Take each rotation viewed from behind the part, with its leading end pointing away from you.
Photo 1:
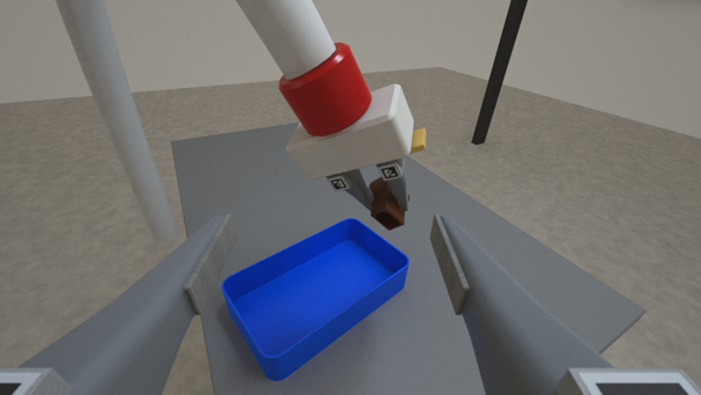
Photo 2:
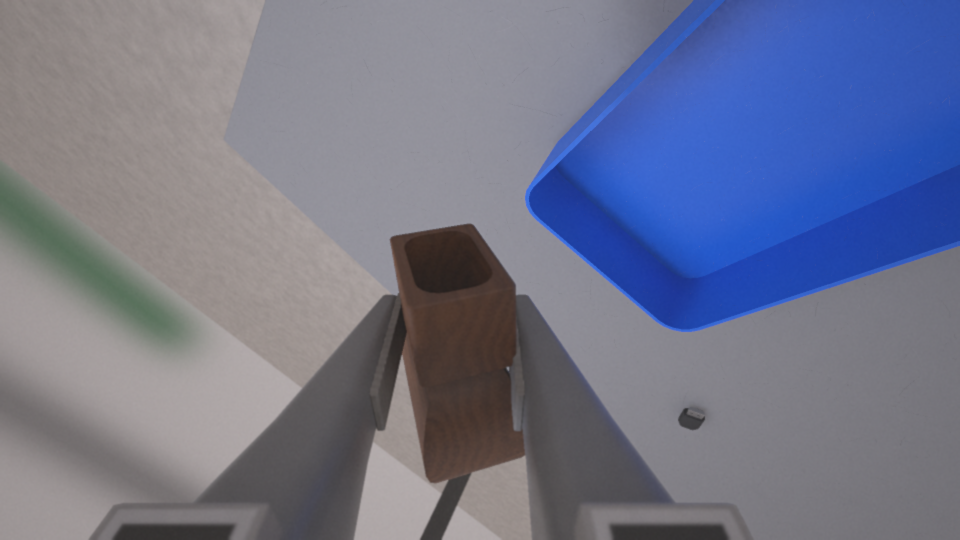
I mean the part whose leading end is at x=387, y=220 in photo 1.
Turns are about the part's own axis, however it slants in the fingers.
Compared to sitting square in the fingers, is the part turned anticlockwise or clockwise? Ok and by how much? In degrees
clockwise, 16 degrees
